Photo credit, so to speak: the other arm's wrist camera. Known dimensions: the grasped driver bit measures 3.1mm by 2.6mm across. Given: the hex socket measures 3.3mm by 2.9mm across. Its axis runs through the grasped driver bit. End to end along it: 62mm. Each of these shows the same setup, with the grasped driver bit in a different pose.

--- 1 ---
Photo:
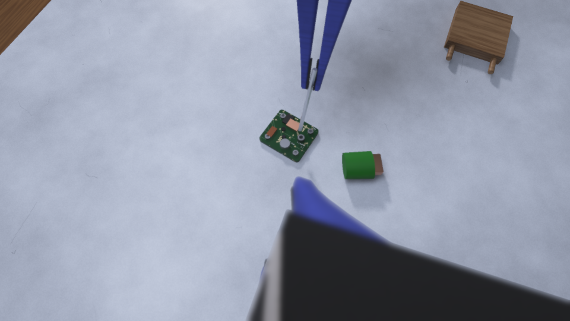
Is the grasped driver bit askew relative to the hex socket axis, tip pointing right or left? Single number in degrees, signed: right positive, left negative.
-5.1
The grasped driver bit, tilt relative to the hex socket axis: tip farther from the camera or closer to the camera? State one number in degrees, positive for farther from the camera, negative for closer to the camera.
-8.4
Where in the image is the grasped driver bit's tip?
[299, 129]
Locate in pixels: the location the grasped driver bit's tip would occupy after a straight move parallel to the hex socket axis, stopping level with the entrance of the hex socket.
[299, 134]

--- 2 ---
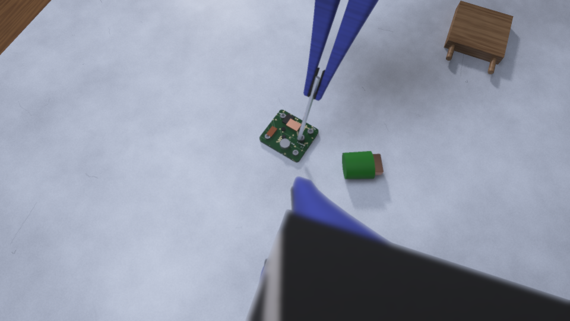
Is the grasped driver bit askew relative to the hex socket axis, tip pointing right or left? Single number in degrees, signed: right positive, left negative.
-7.4
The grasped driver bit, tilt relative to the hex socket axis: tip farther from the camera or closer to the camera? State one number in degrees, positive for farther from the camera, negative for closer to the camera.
-11.7
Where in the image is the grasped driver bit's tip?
[298, 138]
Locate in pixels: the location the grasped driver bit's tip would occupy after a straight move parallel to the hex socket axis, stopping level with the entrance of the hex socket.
[298, 140]

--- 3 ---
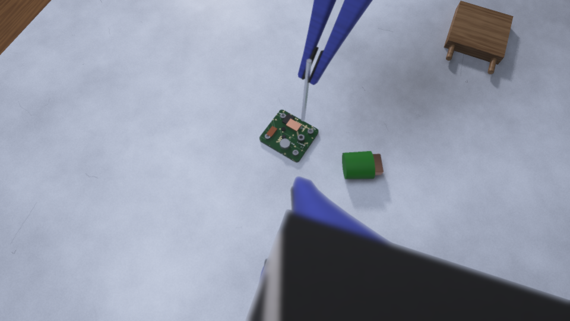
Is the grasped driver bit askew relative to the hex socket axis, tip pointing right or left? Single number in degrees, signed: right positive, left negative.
0.0
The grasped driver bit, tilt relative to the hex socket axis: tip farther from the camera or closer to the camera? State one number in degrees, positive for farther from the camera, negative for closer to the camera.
0.0
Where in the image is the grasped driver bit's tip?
[302, 119]
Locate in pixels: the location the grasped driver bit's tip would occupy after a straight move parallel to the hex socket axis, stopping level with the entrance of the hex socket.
[301, 137]

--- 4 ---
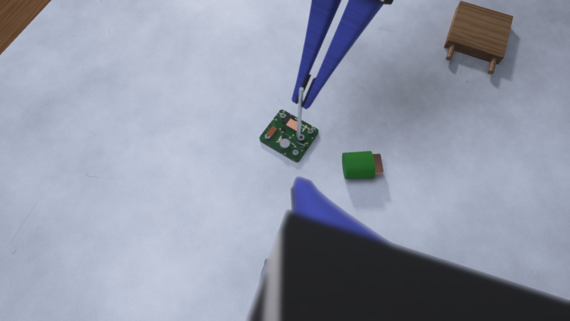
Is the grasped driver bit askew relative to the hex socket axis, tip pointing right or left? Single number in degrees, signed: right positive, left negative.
0.5
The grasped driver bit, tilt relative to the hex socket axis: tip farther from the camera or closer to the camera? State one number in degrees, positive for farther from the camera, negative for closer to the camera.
2.2
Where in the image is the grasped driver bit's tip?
[298, 135]
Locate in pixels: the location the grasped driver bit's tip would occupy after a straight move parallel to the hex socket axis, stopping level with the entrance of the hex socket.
[297, 141]

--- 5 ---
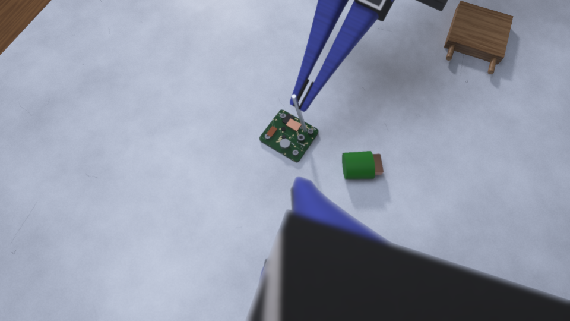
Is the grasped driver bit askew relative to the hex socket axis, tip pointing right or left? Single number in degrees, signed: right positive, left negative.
8.9
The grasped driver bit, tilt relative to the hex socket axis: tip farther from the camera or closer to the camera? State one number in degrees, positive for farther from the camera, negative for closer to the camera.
10.0
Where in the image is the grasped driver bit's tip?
[305, 130]
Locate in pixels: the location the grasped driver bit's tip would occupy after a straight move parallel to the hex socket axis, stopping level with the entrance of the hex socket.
[305, 131]

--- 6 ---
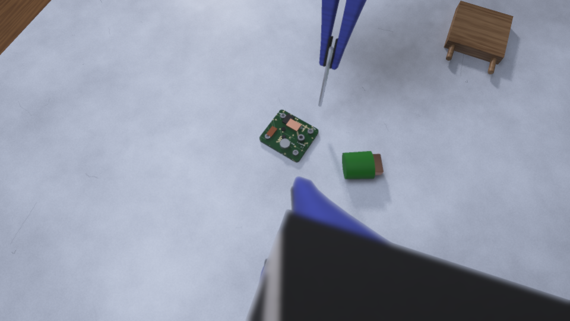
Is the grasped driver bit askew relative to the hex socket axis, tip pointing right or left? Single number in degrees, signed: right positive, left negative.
-0.8
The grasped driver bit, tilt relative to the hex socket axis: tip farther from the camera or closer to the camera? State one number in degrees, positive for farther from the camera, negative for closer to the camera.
-2.1
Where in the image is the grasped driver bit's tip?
[319, 105]
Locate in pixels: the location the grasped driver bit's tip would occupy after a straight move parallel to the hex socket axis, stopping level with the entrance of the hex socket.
[319, 109]

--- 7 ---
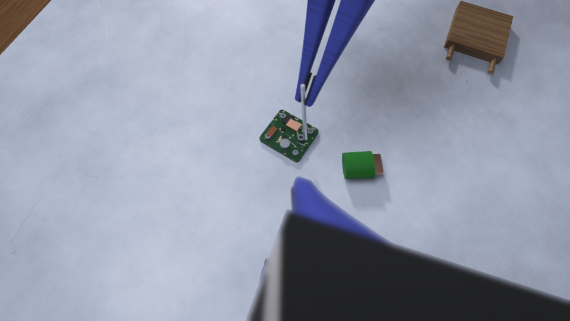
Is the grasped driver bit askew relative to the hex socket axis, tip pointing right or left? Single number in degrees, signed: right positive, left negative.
5.2
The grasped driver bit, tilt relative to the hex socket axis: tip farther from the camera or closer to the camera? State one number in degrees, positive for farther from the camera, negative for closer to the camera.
-2.4
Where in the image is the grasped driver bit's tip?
[305, 138]
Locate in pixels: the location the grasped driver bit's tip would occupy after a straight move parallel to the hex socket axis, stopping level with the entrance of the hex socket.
[304, 143]

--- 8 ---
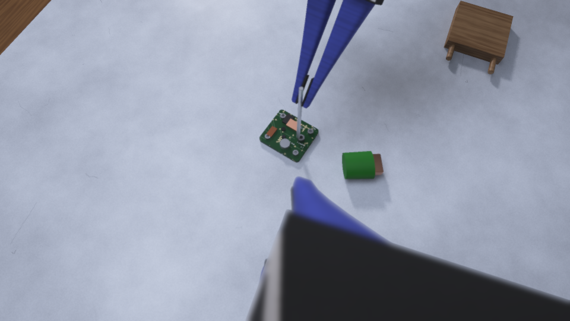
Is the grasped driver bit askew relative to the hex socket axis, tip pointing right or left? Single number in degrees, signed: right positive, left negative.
0.7
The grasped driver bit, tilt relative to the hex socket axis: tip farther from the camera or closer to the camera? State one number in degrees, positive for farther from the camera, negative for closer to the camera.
-0.3
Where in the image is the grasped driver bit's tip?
[298, 136]
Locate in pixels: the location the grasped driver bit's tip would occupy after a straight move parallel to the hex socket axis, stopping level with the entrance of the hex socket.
[298, 138]
